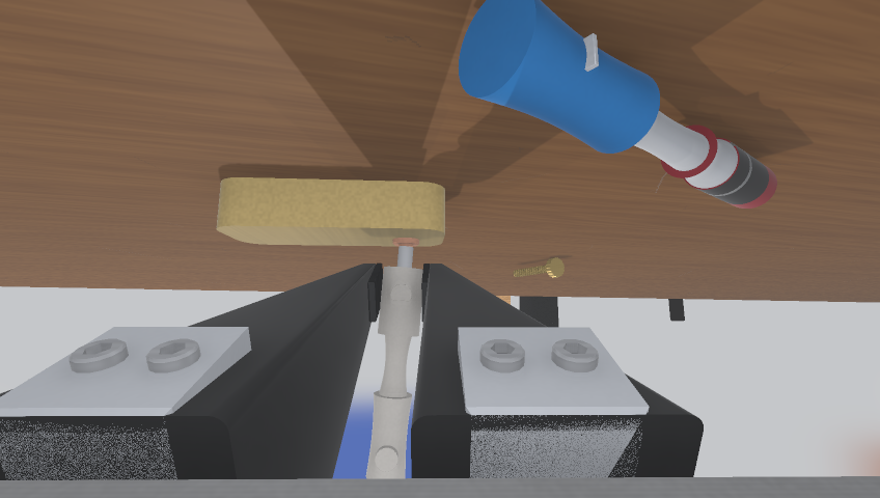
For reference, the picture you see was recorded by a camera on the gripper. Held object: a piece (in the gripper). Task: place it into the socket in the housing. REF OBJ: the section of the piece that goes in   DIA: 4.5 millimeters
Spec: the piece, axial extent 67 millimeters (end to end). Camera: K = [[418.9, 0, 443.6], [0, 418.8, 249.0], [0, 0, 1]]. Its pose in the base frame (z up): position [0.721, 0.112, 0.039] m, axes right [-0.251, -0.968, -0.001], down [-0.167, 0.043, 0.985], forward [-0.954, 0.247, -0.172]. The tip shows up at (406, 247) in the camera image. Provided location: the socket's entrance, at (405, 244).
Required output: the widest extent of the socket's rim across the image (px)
15 px
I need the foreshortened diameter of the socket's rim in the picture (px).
3 px
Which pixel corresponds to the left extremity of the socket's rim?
(398, 244)
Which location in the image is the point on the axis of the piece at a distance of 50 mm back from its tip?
(391, 415)
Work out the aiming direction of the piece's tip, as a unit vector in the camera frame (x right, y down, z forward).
[0.08, -0.99, 0.12]
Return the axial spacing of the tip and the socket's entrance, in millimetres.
1 mm
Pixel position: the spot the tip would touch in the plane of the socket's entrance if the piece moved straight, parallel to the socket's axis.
(406, 244)
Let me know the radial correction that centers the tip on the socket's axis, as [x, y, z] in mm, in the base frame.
[-1.2, 0.5, 0.0]
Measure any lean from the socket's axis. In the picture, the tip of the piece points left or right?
right
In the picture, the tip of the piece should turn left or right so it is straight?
left
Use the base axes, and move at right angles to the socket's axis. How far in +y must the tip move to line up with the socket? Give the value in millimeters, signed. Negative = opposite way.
1
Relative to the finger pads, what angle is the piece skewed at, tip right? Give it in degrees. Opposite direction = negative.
4
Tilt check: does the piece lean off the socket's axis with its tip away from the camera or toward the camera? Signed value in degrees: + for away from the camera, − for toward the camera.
-3
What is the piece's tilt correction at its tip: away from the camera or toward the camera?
The tip needs 3° away from the camera.
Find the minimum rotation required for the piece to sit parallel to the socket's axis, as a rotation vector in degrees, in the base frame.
[5, 2, 0]
